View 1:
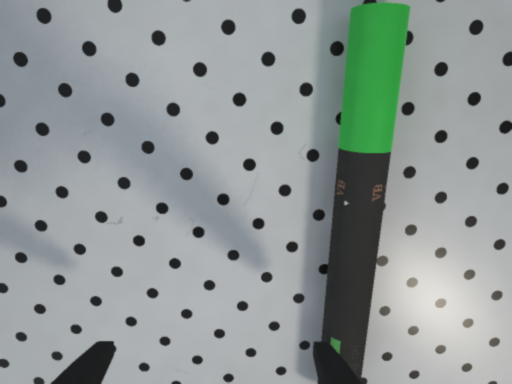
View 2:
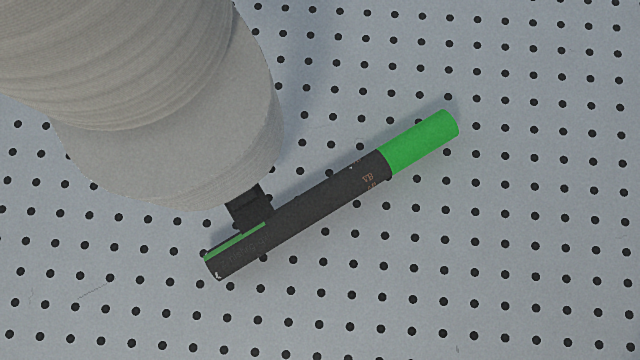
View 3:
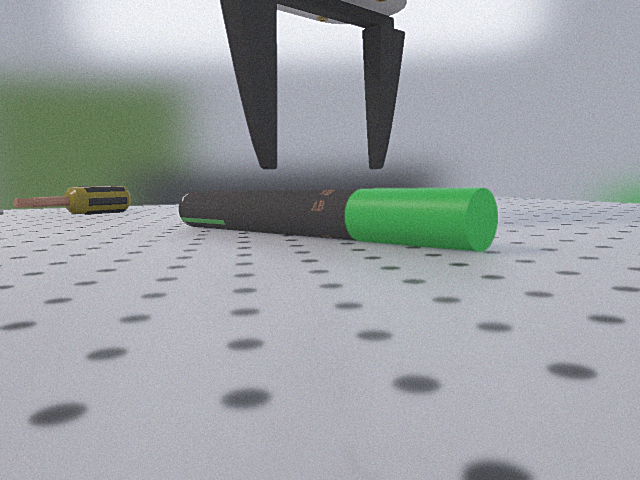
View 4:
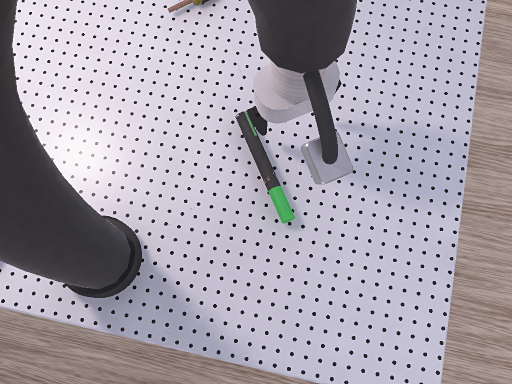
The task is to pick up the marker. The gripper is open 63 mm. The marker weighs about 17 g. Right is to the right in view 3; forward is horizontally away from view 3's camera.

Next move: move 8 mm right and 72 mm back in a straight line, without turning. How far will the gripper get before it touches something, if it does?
All the way
